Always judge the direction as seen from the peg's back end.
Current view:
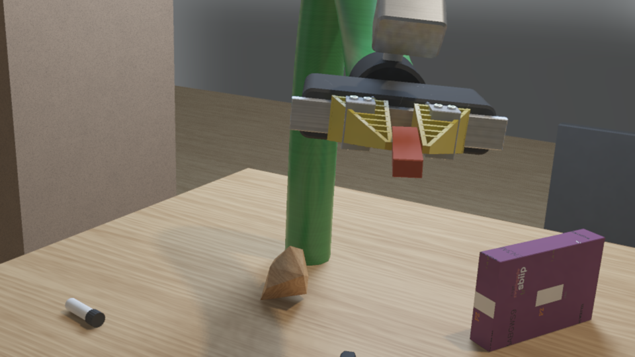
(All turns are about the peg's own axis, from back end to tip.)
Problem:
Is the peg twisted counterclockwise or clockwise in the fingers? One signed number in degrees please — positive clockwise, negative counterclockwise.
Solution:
4

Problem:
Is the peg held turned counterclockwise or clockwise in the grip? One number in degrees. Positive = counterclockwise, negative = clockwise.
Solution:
-4
